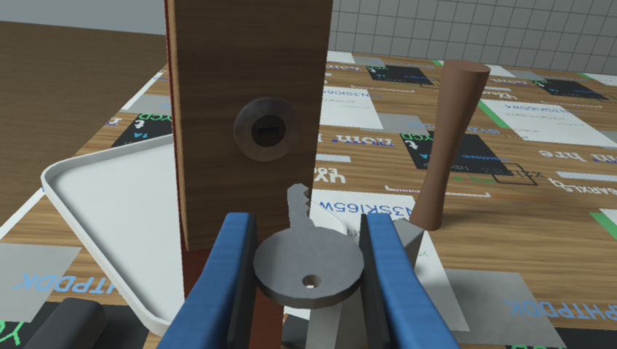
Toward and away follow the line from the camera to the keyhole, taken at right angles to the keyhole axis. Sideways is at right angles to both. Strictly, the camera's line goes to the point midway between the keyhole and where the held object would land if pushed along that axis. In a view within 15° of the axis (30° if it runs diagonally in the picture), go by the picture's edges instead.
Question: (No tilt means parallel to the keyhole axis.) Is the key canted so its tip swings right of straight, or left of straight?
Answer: Right
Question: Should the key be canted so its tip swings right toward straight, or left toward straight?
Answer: Left
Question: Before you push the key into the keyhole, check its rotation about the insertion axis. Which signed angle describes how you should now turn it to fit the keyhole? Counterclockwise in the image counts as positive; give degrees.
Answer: -5.5°
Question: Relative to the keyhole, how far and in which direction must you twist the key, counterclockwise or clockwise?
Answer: Twist it 5.5° clockwise.
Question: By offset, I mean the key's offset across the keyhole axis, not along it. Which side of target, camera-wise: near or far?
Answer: Far.
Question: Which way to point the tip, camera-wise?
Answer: Toward the camera.
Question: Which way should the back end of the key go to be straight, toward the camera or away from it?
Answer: Away from the camera, by 8.2°.
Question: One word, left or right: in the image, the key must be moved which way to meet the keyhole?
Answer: right
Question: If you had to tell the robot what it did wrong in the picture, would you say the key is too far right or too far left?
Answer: I'd say it's too far left.
